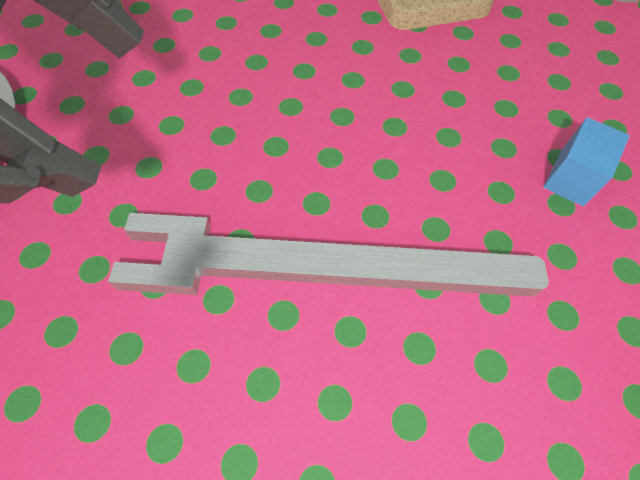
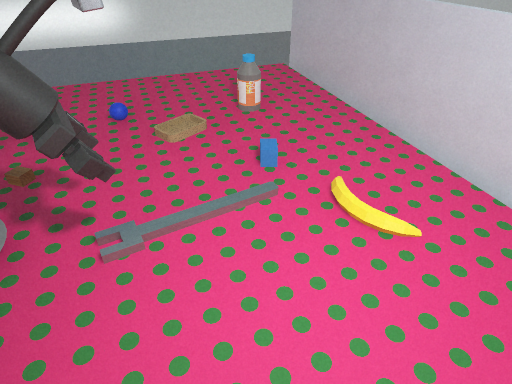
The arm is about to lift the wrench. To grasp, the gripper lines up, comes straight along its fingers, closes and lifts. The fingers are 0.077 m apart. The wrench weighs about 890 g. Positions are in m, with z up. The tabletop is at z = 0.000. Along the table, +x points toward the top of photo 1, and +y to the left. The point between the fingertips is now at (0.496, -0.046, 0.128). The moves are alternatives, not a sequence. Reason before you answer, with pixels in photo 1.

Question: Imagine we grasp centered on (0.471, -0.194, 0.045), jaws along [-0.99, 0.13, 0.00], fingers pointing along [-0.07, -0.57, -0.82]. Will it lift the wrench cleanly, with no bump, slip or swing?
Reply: Open fingertips: (395, 296) and (401, 187)
Their height above the table: 0.045 m
Way in: clear.
Between the pads: nothing. They close 0.031 m short of it.
Answer: No

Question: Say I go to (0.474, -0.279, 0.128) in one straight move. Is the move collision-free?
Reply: Path of the gripper's tip: (111, 106) to (613, 147)
Height above the table: 0.128 m to 0.128 m
Nothing is in the way.
Answer: Yes.

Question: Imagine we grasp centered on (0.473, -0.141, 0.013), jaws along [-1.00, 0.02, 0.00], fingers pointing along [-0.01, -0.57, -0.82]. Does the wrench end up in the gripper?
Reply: Open fingertips: (310, 311) and (313, 209)
Their height above the table: 0.013 m
Way in: clear.
The fingers overlap it by 0.008 m from their tips.
Width at the pads: 0.024 m
Once gripped, the pads press on it head-on.
Weight: about 890 g
Center of mass: (311, 262)
The pads can hold that.
Answer: Yes

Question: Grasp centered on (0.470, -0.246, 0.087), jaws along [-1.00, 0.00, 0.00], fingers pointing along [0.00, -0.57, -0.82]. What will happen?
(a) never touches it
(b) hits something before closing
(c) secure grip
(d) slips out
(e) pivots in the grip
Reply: Open fingertips: (525, 268) and (496, 146)
Their height above the table: 0.087 m
Way in: clear.
Between the pads: nothing. They close 0.083 m short of it.
Answer: a

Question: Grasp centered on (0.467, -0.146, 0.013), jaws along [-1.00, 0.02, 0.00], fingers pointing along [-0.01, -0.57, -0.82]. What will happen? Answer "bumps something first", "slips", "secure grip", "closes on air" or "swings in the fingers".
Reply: Open fingertips: (318, 320) and (320, 216)
Their height above the table: 0.013 m
Way in: clear.
The fingers overlap it by 0.008 m from their tips.
Width at the pads: 0.024 m
Once gripped, the pads press on it head-on.
Weight: about 890 g
Center of mass: (311, 262)
The pads can hold that.
Answer: secure grip

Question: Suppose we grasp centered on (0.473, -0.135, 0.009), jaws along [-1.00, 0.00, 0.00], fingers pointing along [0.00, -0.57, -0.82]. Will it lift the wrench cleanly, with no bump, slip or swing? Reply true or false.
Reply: Open fingertips: (302, 314) and (304, 212)
Their height above the table: 0.009 m
Way in: clear.
The fingers overlap it by 0.013 m from their tips.
Width at the pads: 0.024 m
Once gripped, the pads press on it head-on.
Weight: about 890 g
Center of mass: (311, 262)
The pads can hold that.
Answer: true

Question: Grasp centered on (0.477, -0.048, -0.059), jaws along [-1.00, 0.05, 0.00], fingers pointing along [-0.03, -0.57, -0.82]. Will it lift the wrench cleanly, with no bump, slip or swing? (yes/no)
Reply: Open fingertips: (190, 335) and (207, 248)
Their height above the table: -0.059 m
Way in: a finger hits the table at (123, 208).
Answer: no

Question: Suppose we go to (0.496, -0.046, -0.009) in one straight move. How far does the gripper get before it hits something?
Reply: Path of the gripper's tip: (111, 106) to (184, 242)
Height above the table: 0.128 m to -0.009 m
After 0.109 m, a finger hits the wrench at (153, 284).
Answer: About 0.109 m
